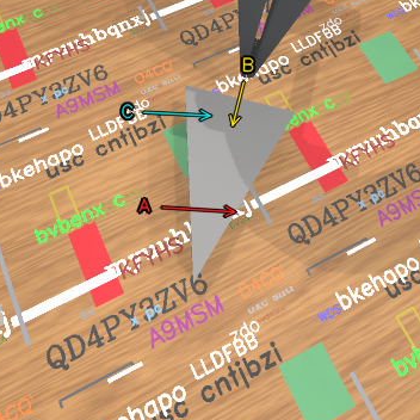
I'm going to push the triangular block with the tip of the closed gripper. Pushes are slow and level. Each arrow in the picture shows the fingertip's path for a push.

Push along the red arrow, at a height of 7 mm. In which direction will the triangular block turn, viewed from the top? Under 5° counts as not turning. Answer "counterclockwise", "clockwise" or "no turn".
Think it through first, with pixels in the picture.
The push goes from [162, 207] to [234, 211].
In the picture, it goes mostly right.
The center of mass is at [221, 165]. Projected to the push's height, it's at [219, 171].
The push's line passes below the center of mass.
Pushing right, below the center of mass, turns it counterclockwise.
Answer: counterclockwise
